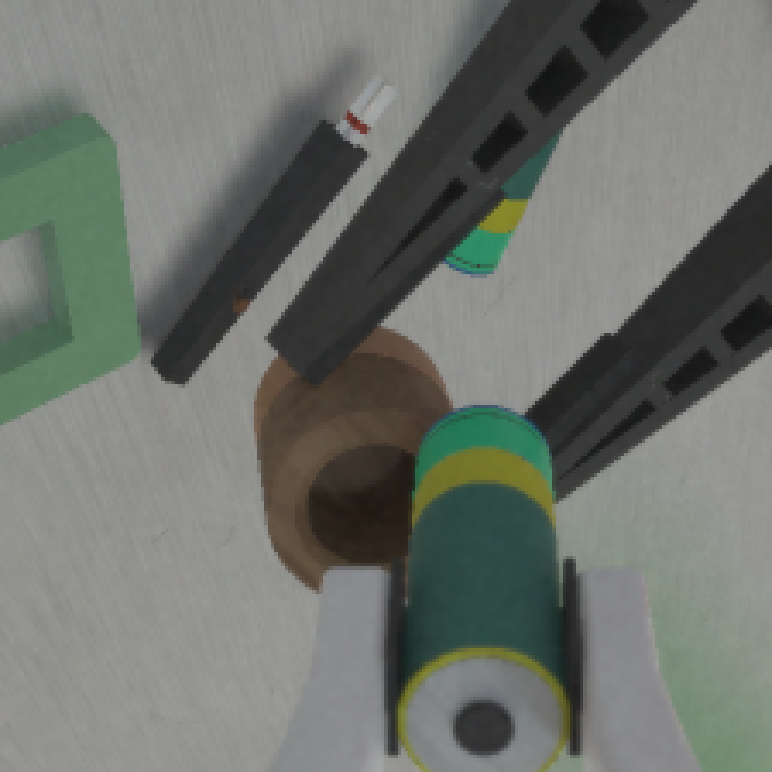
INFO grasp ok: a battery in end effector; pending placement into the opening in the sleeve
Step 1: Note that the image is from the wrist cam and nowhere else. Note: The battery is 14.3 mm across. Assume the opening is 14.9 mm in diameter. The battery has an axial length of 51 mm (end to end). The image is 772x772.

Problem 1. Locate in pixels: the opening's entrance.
[375, 511]

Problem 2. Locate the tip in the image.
[483, 465]

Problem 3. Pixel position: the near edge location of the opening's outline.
[356, 453]

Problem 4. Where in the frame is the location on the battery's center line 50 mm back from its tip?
[483, 724]

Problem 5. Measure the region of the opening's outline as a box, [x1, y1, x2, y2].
[307, 450, 441, 570]

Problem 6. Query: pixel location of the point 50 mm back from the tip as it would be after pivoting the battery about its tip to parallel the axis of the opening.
[579, 720]

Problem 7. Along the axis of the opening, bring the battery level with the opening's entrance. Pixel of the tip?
[473, 437]

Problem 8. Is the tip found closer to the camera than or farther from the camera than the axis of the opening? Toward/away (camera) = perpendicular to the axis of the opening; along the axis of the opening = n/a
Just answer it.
Closer

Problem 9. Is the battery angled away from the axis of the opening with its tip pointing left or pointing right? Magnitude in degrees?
Right, 9°
